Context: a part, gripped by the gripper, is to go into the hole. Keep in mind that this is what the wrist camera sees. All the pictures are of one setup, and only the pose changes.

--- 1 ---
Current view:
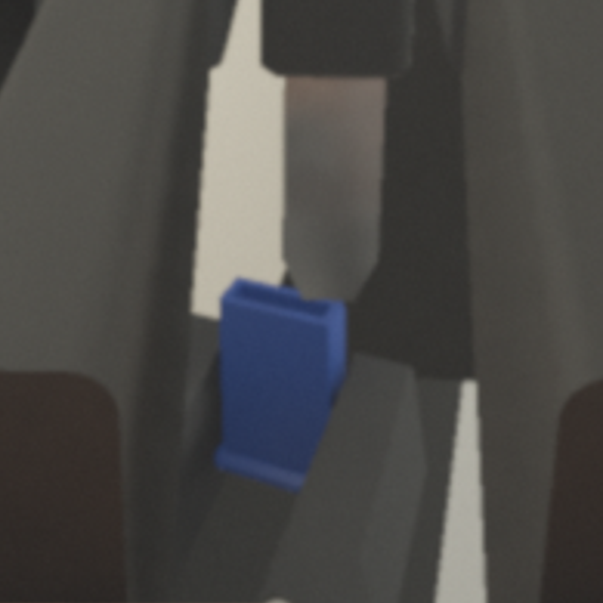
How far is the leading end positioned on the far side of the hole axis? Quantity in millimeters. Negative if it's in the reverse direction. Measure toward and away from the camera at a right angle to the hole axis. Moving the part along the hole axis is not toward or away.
-5.2
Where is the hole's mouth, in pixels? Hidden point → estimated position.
(280, 300)

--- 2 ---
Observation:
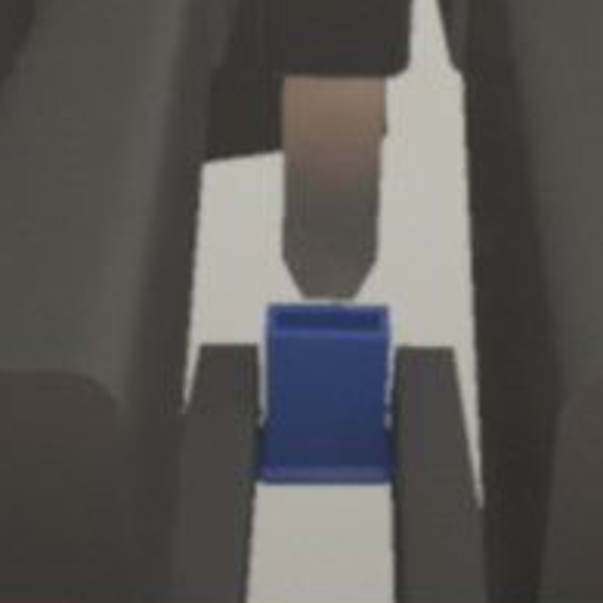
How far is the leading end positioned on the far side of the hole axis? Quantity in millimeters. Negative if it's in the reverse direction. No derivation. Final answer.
0.0
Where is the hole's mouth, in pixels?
(328, 320)

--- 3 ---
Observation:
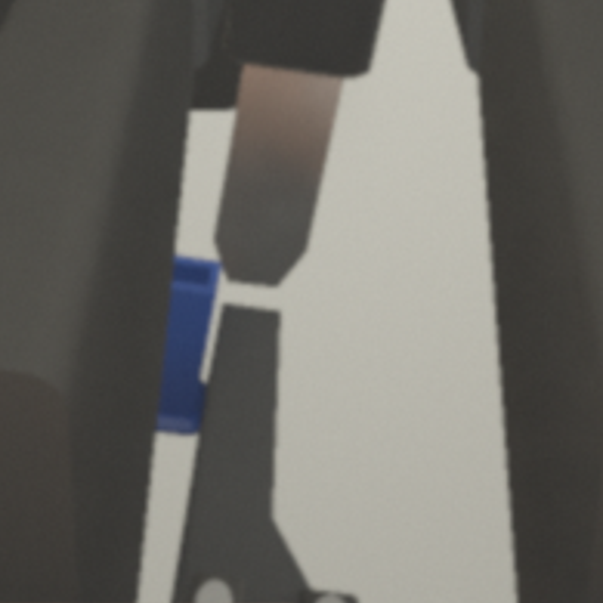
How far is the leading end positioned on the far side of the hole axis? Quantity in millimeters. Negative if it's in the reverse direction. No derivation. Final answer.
-0.8
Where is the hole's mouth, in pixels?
(157, 269)

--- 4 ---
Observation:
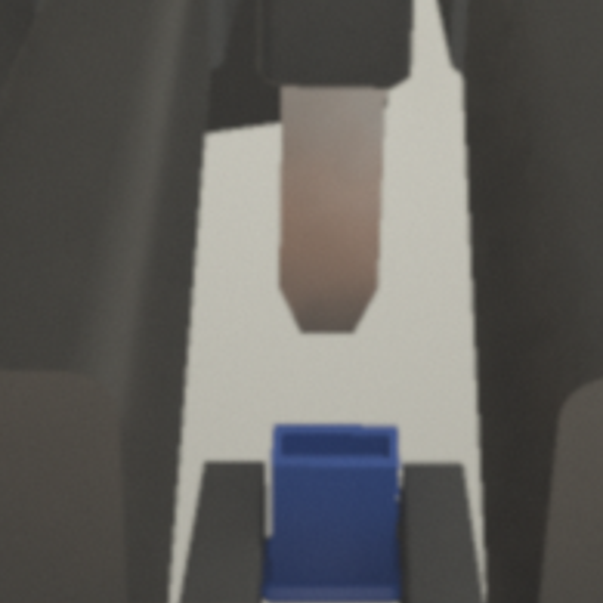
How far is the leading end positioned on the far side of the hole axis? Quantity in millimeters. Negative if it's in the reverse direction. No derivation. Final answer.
1.5
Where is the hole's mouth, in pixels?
(335, 444)

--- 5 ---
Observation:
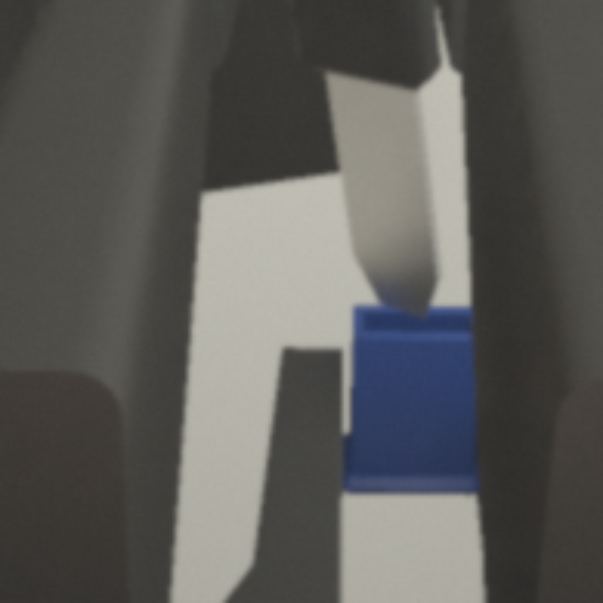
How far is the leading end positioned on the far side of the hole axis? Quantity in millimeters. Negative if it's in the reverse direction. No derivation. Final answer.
-0.4
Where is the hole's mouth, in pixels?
(416, 322)
